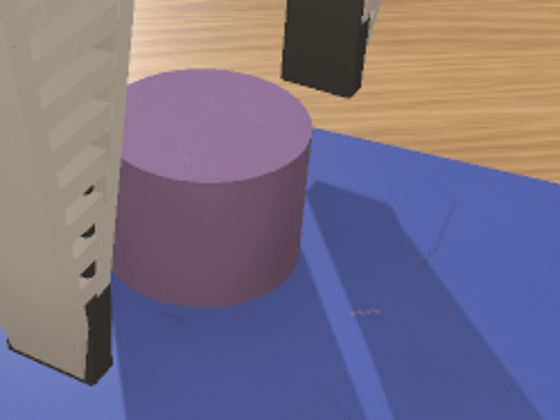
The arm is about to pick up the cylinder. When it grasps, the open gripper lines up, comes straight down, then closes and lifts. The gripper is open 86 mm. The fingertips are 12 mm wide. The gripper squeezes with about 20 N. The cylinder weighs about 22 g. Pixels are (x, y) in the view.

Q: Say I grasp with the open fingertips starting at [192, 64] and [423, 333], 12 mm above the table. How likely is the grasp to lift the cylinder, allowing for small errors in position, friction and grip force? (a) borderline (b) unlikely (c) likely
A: a
